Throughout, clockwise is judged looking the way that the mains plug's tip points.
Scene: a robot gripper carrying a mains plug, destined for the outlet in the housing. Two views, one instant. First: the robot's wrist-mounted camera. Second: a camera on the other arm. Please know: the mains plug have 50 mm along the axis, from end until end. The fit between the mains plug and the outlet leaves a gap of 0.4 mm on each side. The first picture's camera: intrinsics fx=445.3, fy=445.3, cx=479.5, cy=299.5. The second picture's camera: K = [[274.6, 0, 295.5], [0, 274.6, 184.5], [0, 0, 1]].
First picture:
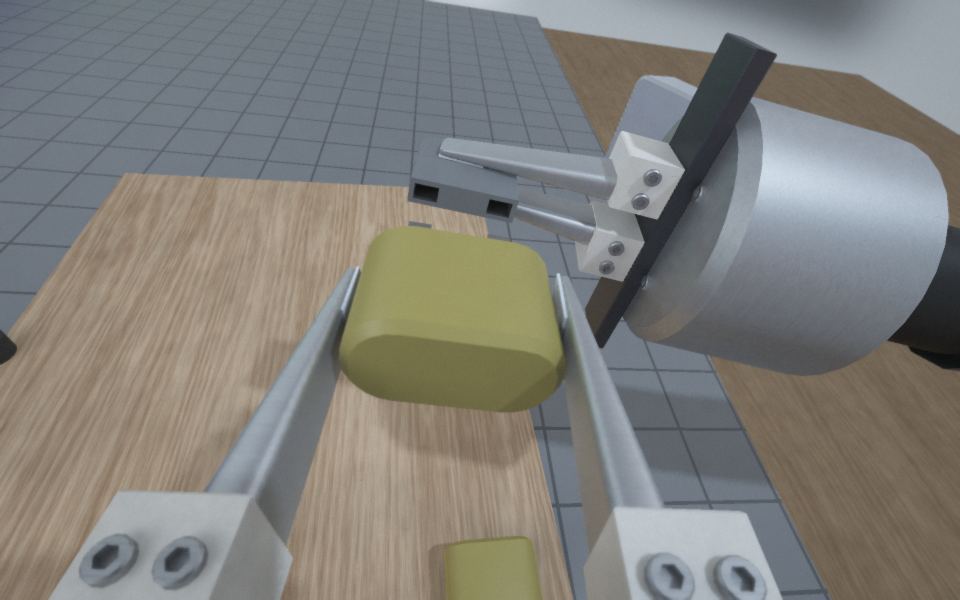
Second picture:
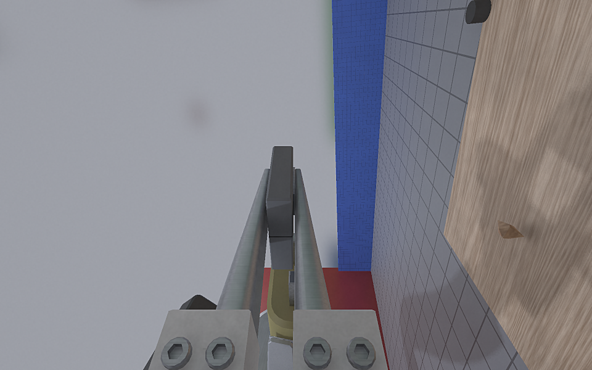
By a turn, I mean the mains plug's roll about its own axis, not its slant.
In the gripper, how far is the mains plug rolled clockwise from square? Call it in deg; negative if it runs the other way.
+10
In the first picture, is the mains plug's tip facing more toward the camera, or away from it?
Away
